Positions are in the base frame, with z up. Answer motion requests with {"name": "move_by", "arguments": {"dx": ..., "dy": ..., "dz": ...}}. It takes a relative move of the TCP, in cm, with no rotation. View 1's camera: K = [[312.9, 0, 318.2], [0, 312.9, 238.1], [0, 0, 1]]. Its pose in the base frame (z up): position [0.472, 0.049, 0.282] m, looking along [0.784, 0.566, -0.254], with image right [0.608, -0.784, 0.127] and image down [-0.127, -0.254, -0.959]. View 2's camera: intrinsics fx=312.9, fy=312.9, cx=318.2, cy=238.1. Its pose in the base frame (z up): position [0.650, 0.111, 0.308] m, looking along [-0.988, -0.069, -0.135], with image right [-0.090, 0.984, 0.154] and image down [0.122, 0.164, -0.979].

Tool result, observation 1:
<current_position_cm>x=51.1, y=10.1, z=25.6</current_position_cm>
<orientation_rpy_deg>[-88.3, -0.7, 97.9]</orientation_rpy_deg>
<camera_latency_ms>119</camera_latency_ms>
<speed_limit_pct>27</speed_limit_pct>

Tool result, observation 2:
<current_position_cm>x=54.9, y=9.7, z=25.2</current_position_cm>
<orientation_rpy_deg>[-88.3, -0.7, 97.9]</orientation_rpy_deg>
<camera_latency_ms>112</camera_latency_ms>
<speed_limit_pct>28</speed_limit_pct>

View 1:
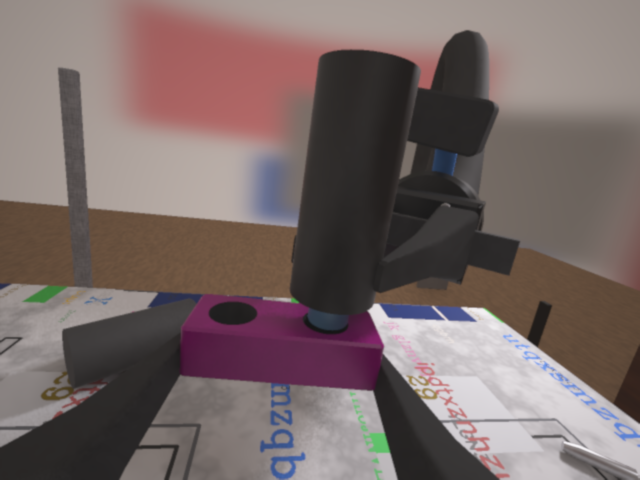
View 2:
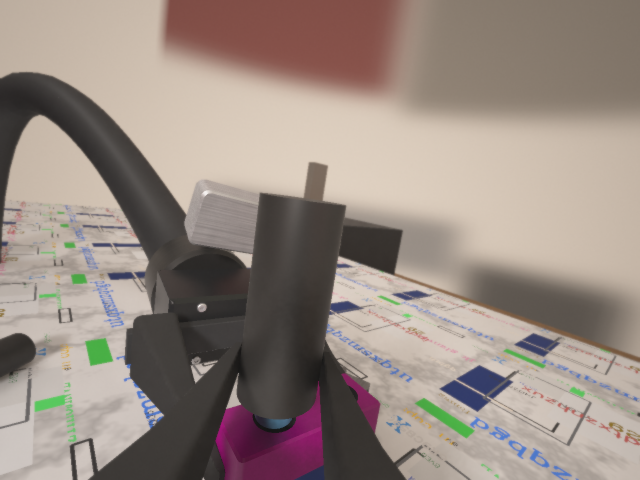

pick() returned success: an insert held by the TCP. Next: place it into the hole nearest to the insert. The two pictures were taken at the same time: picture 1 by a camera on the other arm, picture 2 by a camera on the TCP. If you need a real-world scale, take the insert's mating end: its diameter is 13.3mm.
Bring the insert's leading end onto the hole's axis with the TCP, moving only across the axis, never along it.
{"name": "move_by", "arguments": {"dx": 0.0, "dy": 0.0, "dz": 0.0}}
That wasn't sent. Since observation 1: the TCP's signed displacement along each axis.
x=3.8, y=-0.4, z=-0.4
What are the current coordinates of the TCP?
x=54.9, y=9.7, z=25.2
